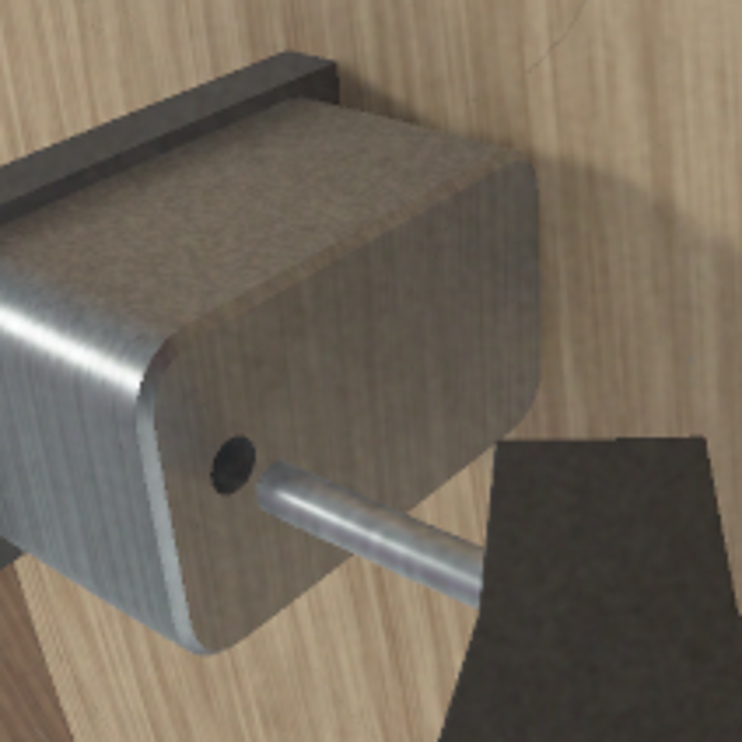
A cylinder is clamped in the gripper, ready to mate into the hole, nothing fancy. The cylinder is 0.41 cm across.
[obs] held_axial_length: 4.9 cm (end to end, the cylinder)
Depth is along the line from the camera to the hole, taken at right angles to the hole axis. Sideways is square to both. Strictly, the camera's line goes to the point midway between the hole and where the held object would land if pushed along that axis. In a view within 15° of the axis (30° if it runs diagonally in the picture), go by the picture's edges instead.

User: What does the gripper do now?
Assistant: It's lined up and straight, so push it straight in.
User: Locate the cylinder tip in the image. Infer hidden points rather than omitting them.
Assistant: (273, 485)
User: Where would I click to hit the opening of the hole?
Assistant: (233, 465)
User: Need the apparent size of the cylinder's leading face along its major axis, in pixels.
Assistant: 54
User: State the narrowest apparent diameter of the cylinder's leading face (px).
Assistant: 33
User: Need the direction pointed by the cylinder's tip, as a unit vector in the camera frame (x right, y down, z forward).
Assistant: [-0.84, -0.19, 0.50]
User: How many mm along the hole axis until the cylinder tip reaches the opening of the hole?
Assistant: 4 mm
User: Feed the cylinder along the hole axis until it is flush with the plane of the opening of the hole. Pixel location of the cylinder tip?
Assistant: (234, 467)
